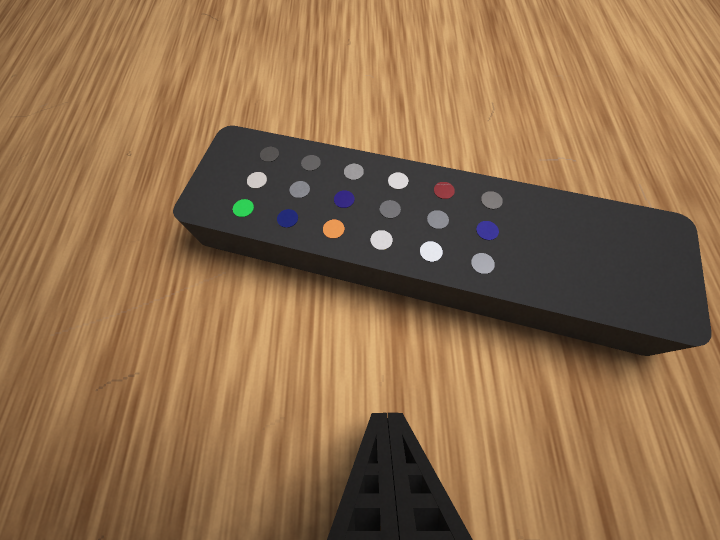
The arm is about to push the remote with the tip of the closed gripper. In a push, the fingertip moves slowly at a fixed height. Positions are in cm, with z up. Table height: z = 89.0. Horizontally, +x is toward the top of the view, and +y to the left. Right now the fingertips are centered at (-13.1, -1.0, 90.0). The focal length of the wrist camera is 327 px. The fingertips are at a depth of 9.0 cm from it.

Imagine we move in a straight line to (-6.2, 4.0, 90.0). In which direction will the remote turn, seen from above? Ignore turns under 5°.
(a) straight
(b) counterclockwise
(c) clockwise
c

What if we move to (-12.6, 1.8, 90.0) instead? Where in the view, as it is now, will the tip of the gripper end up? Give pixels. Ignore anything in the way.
(287, 405)

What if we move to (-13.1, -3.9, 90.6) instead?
(499, 427)
